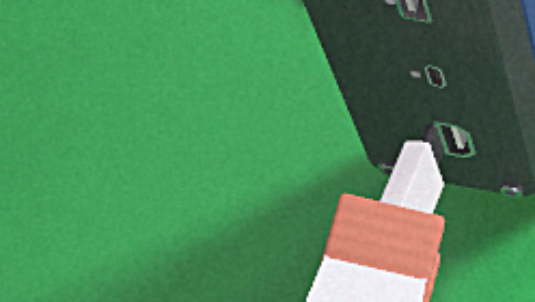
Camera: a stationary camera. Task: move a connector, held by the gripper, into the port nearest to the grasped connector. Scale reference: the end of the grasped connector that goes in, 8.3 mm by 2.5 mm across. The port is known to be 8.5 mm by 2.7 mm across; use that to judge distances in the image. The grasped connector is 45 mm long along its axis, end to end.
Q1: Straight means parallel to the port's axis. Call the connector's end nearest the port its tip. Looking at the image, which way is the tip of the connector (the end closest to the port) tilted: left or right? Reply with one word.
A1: right
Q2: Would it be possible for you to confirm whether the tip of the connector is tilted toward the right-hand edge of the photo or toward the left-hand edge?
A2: It is tilted toward the right-hand edge.
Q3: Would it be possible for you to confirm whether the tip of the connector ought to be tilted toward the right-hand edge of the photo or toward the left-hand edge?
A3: It ought to be tilted toward the left-hand edge.
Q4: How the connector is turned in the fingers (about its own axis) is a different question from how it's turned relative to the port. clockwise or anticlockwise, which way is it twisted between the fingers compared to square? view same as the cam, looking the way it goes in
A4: anticlockwise
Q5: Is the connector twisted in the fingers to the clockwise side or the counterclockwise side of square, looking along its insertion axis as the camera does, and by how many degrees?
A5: the counterclockwise side, 24 degrees
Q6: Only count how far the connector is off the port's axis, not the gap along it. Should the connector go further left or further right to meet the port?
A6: left
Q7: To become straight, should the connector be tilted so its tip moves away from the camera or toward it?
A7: It should be tilted so its tip moves toward the camera.
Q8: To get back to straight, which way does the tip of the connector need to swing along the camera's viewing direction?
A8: Toward the camera
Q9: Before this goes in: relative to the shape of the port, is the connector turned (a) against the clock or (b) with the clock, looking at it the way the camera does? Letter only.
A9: a
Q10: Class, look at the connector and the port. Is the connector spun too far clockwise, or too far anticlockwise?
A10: anticlockwise
